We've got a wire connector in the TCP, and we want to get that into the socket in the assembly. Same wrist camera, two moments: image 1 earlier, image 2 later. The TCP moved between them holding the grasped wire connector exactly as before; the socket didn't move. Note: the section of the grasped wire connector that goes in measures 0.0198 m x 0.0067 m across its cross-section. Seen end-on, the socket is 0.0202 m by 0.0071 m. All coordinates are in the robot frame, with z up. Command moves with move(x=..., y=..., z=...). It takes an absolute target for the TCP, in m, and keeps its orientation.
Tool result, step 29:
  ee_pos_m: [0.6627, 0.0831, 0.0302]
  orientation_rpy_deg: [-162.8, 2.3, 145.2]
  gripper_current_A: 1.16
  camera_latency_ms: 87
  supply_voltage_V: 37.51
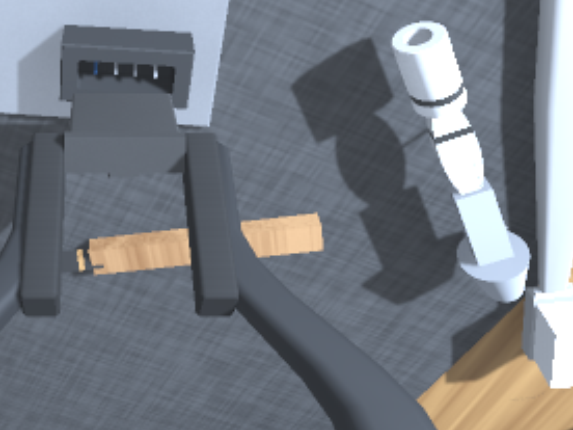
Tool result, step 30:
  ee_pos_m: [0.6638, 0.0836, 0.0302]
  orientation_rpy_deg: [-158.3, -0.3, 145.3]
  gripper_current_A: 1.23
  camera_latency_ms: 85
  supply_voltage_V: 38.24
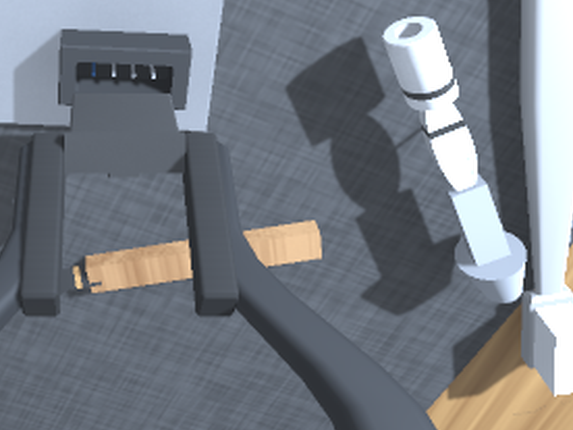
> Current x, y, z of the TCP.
[0.6638, 0.0836, 0.0302]
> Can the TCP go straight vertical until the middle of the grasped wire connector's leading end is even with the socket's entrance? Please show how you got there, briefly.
Now at [0.6638, 0.0836, 0.0302]
Move by [0.0000, 0.0000, -0.0062]
x: 0.6638 + 0.0000 = 0.6638
y: 0.0836 + 0.0000 = 0.0836
z: 0.0302 - 0.0062 = 0.0240
Final answer: move(x=0.6638, y=0.0836, z=0.0240)
